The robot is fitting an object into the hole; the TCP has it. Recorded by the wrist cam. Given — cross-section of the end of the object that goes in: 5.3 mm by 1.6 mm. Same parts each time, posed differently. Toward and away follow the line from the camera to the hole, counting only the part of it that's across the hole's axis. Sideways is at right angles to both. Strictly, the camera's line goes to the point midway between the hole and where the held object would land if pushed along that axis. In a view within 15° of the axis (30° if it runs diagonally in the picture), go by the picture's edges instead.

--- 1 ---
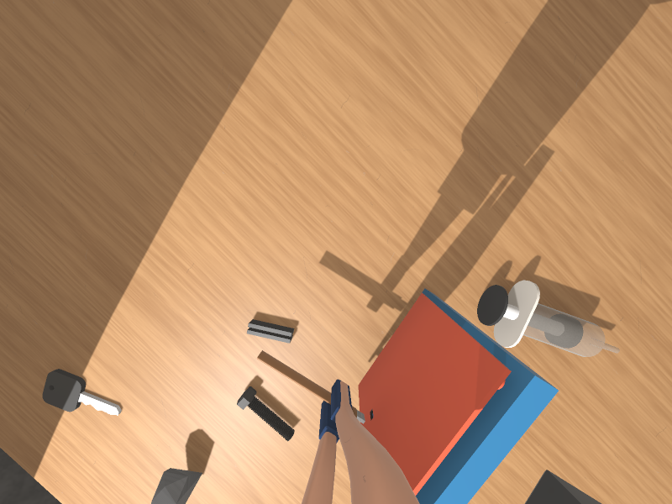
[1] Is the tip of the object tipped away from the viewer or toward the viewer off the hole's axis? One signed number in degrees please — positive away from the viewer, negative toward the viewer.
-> 0
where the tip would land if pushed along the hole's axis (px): (369, 422)
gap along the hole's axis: 0.003 m

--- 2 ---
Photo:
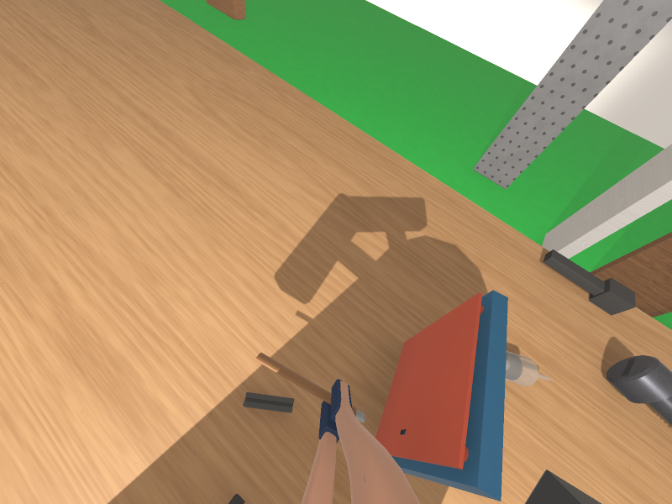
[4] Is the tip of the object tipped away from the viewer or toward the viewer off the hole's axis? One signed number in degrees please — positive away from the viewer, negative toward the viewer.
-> 0
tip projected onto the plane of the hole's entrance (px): (403, 441)
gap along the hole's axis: 0.021 m

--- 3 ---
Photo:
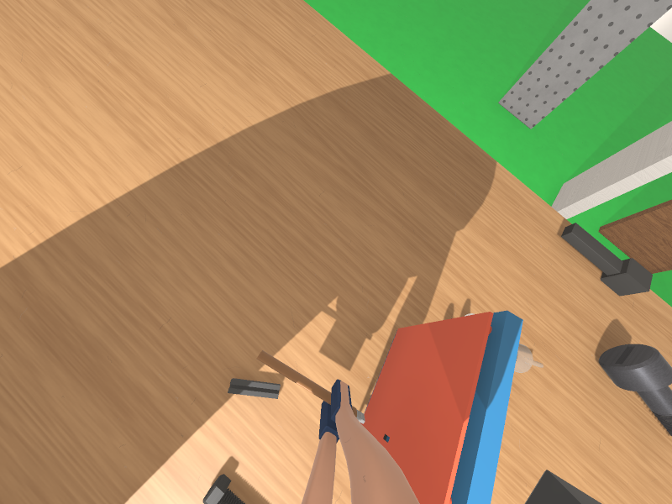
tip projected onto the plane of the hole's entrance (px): (388, 433)
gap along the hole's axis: 0.014 m

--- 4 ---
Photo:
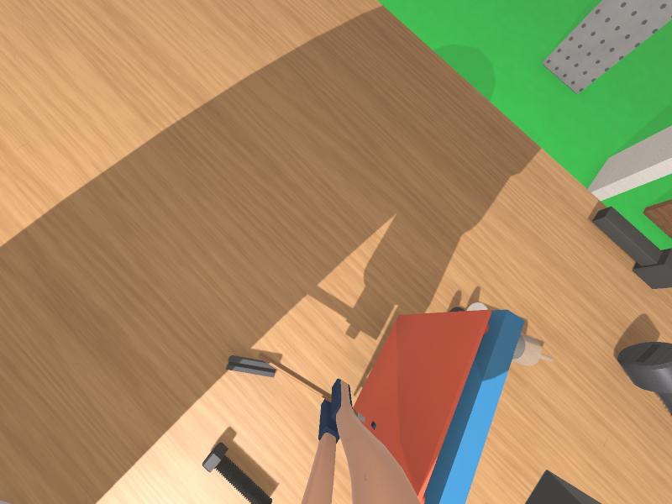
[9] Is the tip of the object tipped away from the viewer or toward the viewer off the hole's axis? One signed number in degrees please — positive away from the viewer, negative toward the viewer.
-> 0
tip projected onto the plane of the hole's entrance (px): (373, 425)
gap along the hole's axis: 0.006 m

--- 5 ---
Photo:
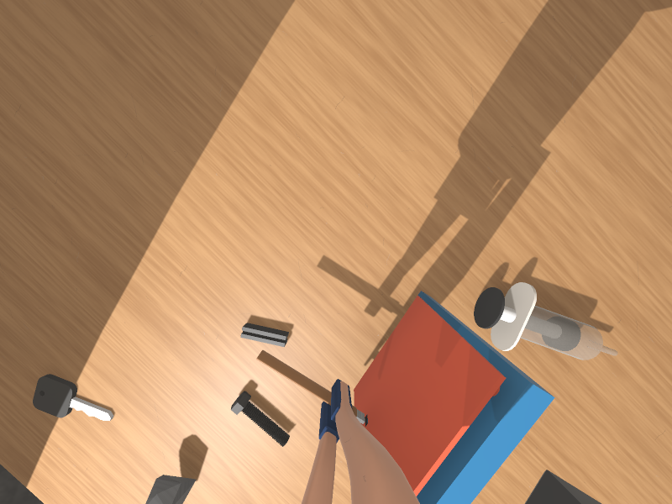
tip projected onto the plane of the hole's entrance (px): (366, 420)
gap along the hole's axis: 0.001 m

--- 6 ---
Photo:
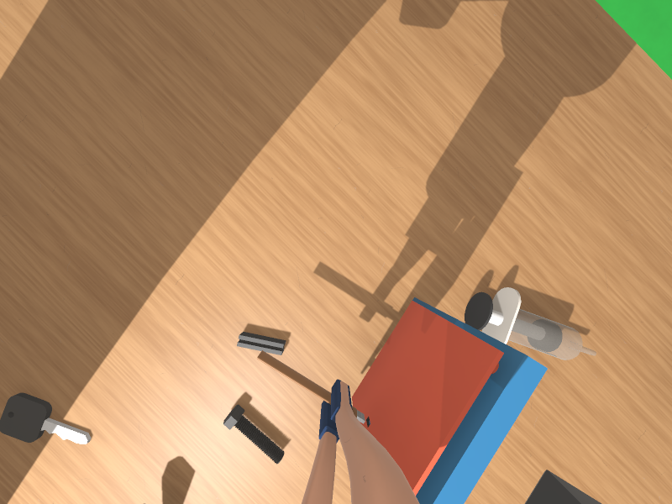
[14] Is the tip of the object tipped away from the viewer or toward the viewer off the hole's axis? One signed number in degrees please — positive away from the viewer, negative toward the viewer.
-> 0
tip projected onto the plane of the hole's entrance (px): (368, 421)
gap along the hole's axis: 0.003 m

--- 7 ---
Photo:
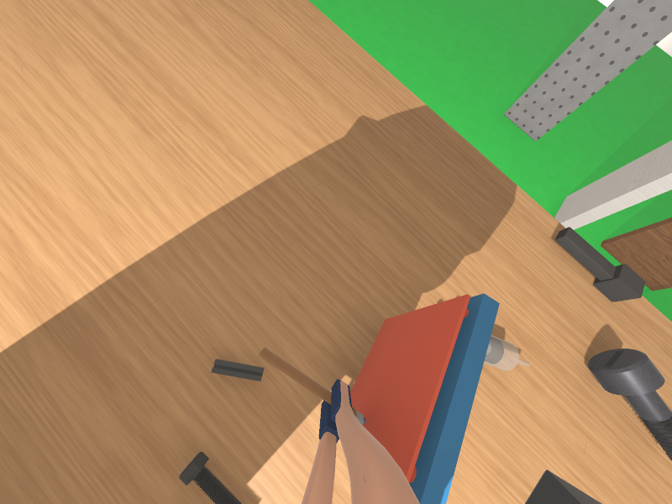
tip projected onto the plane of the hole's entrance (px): (363, 420)
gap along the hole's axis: 0.000 m

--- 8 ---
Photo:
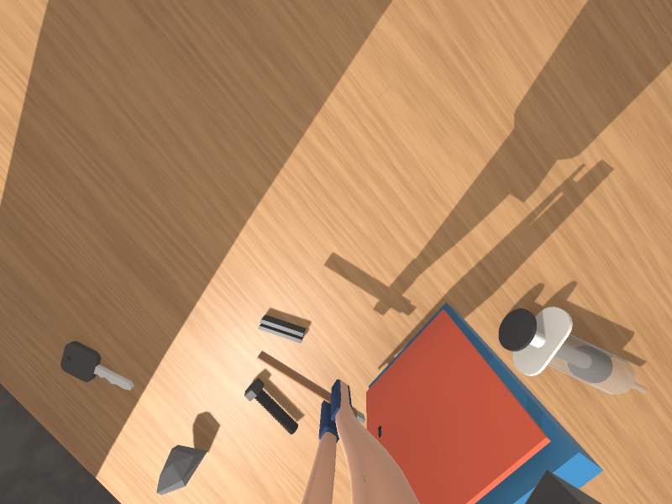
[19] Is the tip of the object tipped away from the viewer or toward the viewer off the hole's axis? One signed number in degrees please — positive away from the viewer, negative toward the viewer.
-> -3
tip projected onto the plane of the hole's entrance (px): (380, 431)
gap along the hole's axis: 0.010 m
